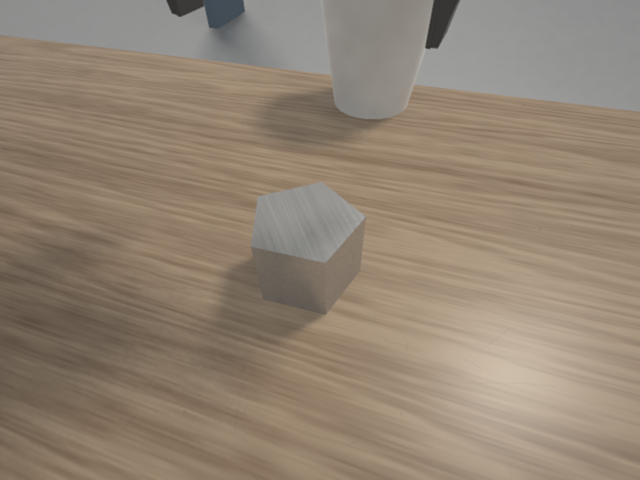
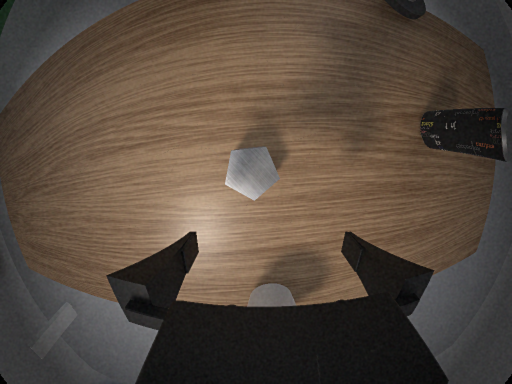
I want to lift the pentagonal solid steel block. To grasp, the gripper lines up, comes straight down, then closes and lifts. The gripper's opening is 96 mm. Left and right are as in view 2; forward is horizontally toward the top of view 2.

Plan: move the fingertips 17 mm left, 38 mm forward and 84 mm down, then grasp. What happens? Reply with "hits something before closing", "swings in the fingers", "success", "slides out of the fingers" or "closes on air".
success

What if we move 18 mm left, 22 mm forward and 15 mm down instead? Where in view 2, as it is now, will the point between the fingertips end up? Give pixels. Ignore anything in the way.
[244, 203]

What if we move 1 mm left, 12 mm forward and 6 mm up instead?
[271, 231]

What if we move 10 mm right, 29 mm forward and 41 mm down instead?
[282, 184]

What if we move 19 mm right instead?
[302, 243]

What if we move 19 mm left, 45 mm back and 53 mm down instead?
[247, 257]

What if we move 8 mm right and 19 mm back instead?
[283, 268]

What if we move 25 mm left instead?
[232, 243]

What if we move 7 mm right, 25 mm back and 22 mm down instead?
[278, 256]
